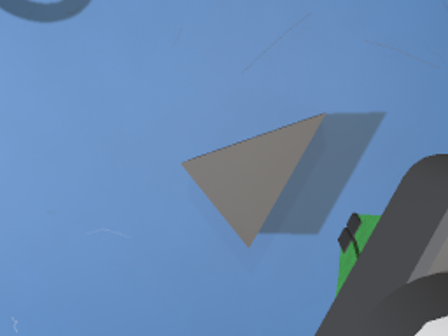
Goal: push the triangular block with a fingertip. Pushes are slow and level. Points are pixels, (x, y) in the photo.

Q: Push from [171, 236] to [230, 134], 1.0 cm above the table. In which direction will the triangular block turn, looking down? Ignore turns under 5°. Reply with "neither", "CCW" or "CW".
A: CW
